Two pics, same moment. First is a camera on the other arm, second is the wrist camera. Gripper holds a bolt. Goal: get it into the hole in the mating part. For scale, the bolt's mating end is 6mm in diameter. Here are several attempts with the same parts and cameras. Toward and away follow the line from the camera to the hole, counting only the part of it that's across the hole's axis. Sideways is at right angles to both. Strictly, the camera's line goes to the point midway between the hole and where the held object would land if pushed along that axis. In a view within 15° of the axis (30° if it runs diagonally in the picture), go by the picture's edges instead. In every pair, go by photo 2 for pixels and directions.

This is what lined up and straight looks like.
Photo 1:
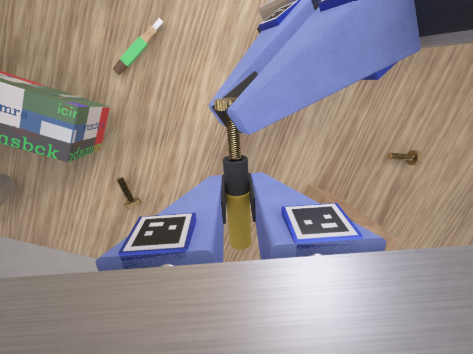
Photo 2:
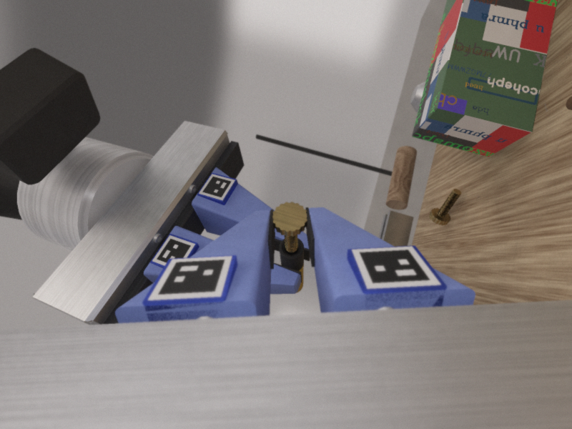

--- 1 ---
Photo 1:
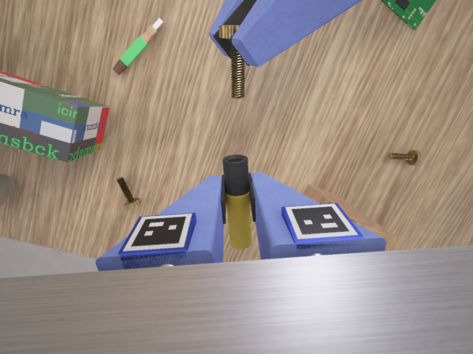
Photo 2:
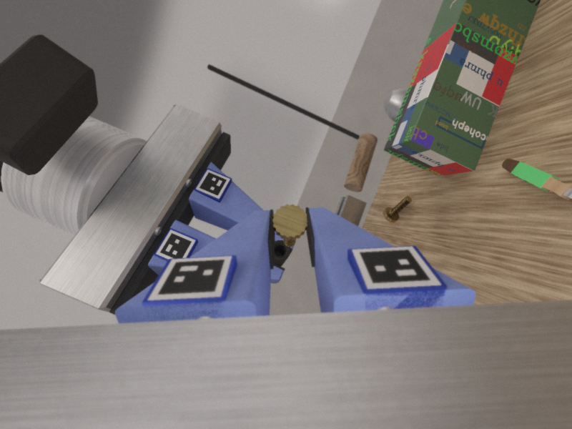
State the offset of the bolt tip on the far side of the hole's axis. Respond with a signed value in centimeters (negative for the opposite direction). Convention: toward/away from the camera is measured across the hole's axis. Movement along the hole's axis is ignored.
-0.3
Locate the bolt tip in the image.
(289, 241)
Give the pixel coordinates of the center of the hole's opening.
(280, 249)
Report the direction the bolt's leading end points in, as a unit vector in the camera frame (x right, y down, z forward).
[0.00, 0.40, 0.92]

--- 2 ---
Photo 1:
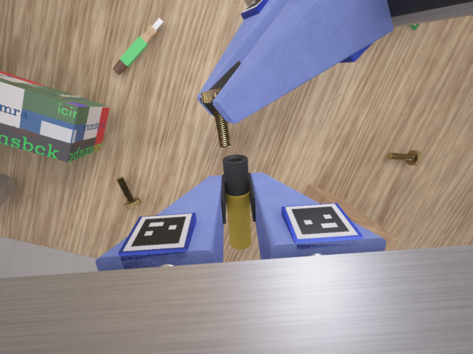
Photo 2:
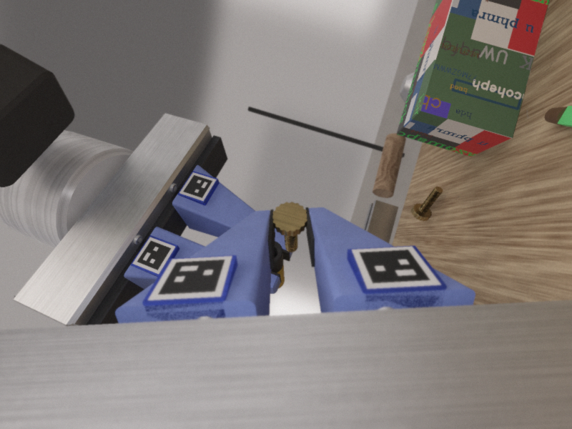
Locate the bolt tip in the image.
(291, 246)
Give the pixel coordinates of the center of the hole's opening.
(270, 251)
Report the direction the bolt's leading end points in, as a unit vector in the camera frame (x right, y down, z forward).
[0.04, 0.56, 0.83]

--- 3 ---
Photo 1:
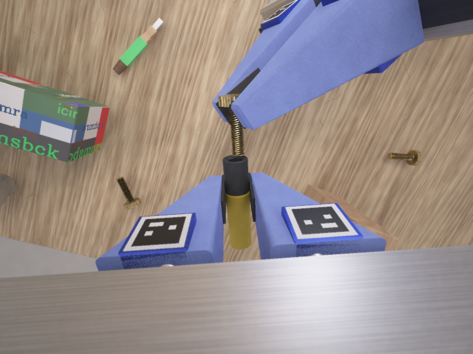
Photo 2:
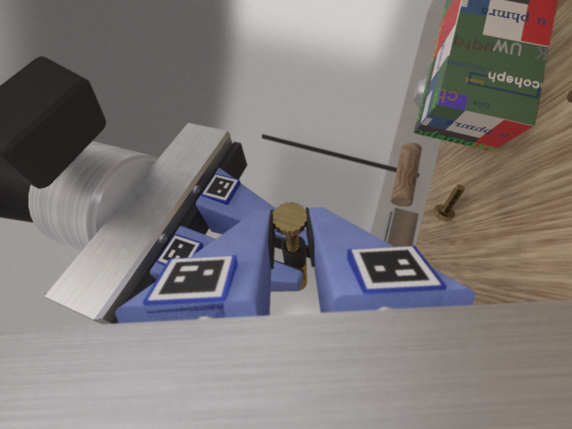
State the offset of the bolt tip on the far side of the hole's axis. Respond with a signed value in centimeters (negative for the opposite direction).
-0.2
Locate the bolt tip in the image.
(293, 246)
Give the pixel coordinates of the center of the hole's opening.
(293, 245)
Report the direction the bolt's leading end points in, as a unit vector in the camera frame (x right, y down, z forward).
[0.07, 0.56, 0.83]
